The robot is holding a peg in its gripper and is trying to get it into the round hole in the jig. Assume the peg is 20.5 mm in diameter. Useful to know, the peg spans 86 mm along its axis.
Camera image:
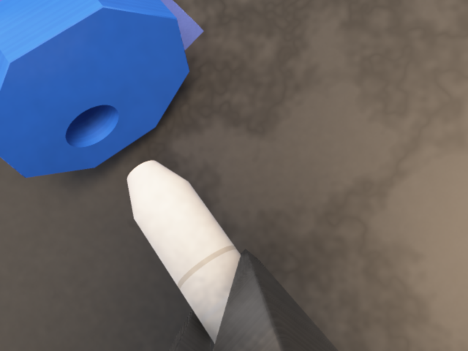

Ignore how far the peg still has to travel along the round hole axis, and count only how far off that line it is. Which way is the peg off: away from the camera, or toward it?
toward
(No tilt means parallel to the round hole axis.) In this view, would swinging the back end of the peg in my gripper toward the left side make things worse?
Yes
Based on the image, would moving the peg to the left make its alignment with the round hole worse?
No
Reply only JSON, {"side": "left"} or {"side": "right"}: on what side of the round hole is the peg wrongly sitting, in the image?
{"side": "right"}
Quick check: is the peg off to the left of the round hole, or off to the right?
It's off to the right.
